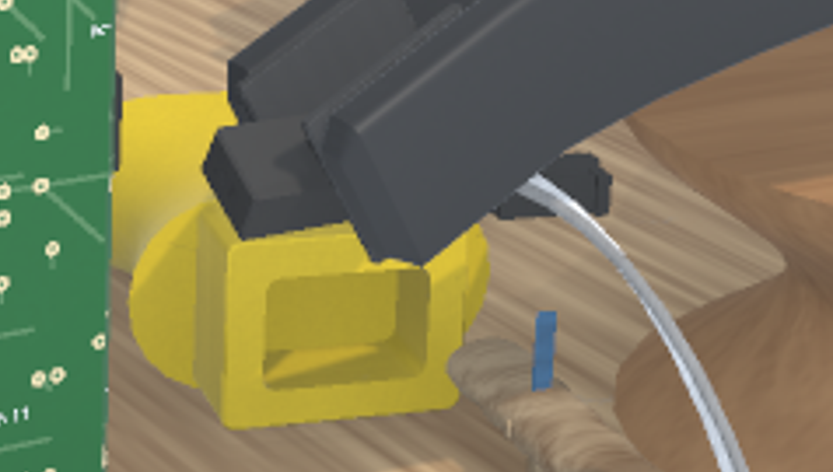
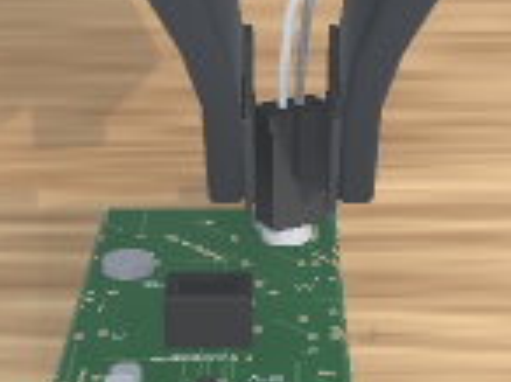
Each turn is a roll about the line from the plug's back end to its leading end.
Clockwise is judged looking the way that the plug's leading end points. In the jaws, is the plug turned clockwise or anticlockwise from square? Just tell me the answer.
Anticlockwise

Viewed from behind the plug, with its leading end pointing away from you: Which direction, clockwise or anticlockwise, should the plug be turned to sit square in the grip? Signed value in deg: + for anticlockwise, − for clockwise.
-30

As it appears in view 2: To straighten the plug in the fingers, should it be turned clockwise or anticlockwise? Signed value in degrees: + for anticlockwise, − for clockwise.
-30
